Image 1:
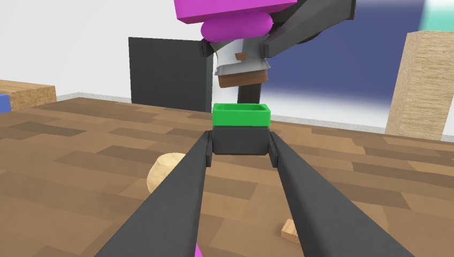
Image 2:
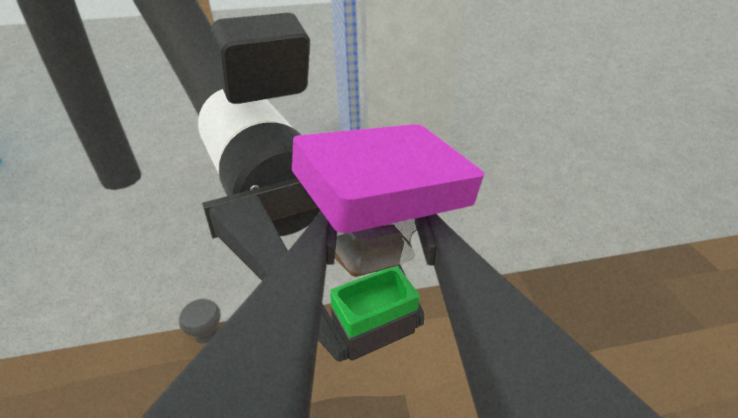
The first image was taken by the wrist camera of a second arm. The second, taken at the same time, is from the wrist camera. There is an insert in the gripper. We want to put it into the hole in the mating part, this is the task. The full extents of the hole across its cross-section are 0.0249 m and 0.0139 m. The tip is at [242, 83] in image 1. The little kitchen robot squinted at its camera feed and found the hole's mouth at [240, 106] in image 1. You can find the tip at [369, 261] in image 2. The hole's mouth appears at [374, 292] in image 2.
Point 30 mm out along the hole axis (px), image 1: [242, 46]
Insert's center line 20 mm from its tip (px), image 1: [238, 41]
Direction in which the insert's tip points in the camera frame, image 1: [0.13, 0.95, 0.30]
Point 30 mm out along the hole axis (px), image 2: [377, 230]
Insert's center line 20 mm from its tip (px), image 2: [377, 215]
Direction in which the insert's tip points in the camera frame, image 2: [-0.14, 0.82, 0.55]
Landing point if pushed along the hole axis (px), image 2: [368, 284]
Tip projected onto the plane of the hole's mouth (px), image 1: [242, 108]
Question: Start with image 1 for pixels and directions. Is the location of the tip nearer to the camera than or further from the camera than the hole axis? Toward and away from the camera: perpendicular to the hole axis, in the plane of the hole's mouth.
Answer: Nearer
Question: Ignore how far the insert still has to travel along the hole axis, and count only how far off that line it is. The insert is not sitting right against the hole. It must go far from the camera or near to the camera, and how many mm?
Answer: Far from the camera, by 4 mm.
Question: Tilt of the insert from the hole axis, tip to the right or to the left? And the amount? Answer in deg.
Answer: 8° right
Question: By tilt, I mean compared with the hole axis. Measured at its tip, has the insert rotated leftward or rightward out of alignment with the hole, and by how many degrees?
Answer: Rightward, 8°
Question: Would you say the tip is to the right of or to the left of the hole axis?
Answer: Right
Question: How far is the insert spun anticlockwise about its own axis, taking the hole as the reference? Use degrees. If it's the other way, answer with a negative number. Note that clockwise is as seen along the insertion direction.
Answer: +1
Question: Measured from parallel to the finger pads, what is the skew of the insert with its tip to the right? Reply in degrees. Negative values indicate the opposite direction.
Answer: +6
